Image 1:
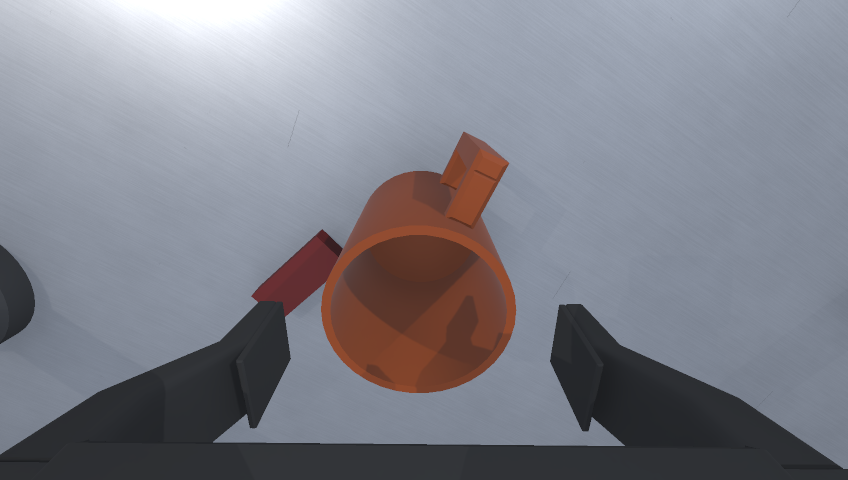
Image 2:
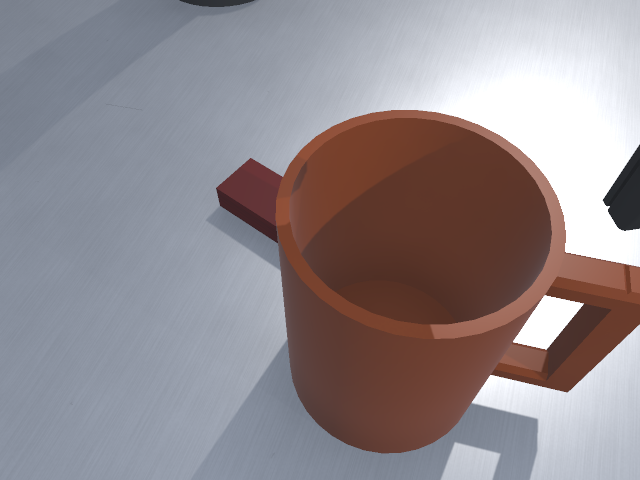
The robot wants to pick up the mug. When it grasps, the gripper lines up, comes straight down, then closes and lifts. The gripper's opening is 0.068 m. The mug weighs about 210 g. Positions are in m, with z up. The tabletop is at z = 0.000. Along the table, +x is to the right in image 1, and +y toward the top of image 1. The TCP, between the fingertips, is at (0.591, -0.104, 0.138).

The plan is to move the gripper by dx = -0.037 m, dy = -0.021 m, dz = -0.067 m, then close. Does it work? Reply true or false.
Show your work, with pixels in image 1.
Open fingertips: (260, 281) and (415, 282)
Their height above the table: 0.071 m
Way in: clear.
The fingers overlap it by 0.025 m from their tips.
Width at the pads: 0.004 m
Once gripped, the pads press on it about 10° from head-on.
Weight: about 210 g
Center of mass: (425, 248), 0.038 m horizontally from the middle of where it's gripped
The pads can hold that.
Answer: true
